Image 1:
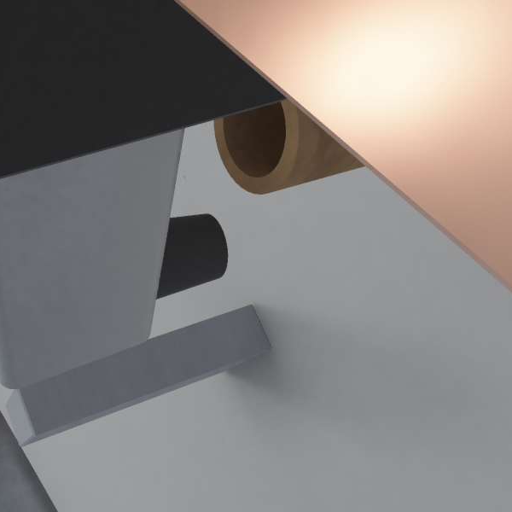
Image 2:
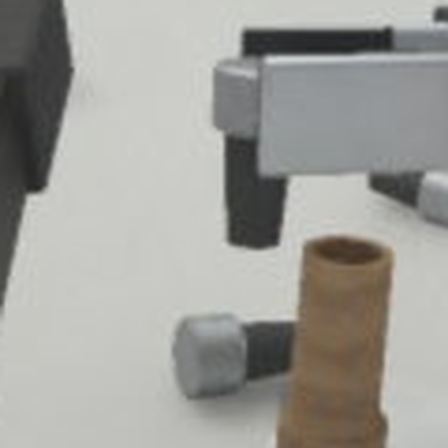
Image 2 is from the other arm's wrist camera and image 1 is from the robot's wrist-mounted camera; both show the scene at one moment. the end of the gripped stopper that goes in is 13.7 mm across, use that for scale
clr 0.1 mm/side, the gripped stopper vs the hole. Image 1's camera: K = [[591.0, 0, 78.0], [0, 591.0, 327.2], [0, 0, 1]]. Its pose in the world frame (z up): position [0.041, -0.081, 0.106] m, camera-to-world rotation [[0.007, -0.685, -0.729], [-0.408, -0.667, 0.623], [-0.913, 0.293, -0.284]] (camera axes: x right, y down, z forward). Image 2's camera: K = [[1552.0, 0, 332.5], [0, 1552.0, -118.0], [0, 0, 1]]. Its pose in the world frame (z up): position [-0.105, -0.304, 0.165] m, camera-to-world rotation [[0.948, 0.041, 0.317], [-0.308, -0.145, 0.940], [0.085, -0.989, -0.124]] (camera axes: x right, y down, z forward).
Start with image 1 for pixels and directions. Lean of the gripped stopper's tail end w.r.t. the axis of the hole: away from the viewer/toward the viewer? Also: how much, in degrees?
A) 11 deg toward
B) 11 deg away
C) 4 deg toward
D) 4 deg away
D
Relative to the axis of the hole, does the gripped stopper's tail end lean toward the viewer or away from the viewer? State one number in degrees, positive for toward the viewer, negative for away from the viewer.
-4
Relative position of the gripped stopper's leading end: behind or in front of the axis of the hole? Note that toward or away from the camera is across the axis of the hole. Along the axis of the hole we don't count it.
Behind
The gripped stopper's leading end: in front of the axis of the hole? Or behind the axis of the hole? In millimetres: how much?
Behind, 13 mm
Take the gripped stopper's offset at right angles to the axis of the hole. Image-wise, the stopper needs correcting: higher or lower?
Higher
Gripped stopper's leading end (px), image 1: [210, 246]
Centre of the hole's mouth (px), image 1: [252, 127]
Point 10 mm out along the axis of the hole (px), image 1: [190, 142]
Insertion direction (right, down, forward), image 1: [0.91, -0.29, 0.28]
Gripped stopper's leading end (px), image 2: [253, 242]
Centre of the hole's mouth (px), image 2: [348, 252]
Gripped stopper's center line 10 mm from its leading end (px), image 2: [255, 192]
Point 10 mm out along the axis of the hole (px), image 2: [352, 204]
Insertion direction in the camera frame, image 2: [-0.08, 0.99, 0.12]
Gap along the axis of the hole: 3 mm
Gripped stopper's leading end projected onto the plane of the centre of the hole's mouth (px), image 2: [252, 255]
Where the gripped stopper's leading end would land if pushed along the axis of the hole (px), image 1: [225, 242]
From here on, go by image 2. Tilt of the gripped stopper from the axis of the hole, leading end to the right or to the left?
Right
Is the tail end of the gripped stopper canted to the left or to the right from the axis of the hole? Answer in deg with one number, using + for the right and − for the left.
-2
